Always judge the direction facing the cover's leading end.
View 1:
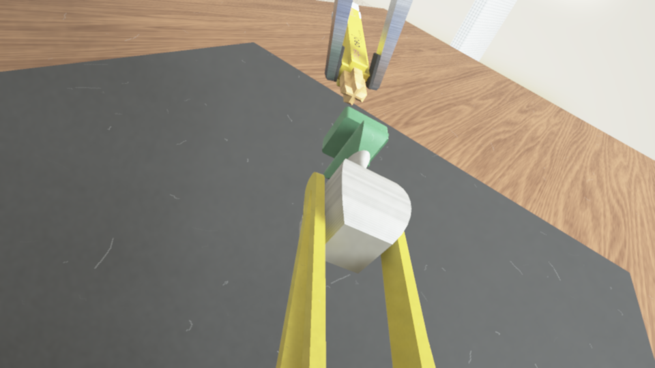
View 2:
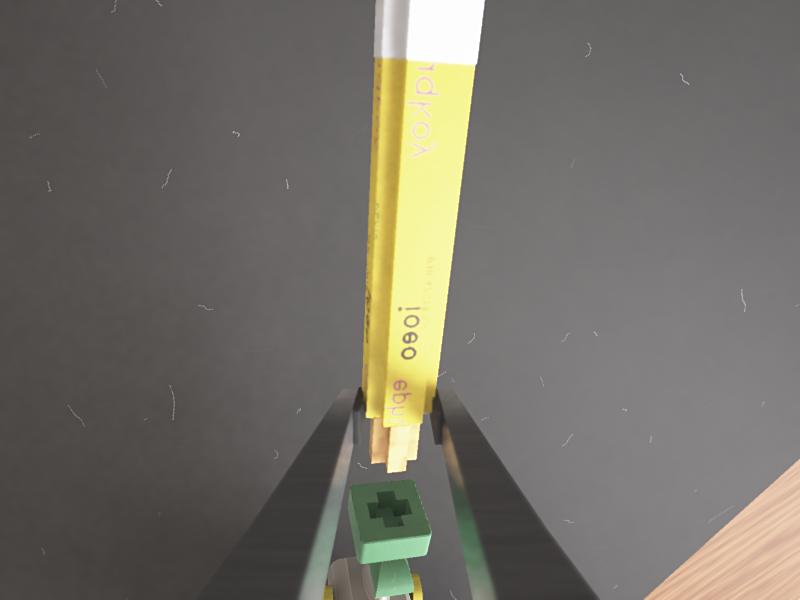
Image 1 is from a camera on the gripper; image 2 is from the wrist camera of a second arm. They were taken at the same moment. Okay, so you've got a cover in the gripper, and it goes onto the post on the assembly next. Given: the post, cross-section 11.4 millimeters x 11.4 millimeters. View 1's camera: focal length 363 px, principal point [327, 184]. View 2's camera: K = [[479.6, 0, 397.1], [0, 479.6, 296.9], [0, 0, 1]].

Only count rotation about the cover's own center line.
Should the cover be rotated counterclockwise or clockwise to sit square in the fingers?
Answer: clockwise
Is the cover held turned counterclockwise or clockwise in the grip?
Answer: counterclockwise
